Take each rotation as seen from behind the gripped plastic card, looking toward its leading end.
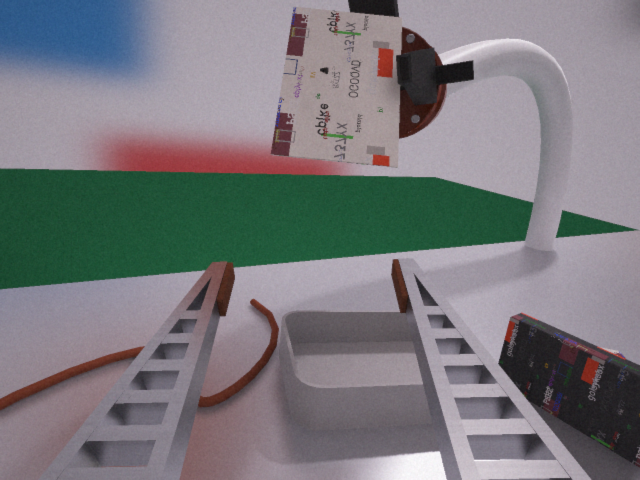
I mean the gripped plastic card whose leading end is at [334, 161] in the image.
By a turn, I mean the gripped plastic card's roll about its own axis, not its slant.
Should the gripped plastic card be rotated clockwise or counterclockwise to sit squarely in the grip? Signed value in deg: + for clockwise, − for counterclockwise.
20
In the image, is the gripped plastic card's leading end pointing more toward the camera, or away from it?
toward
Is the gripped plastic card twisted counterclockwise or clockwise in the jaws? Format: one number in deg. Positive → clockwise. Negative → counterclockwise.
-20
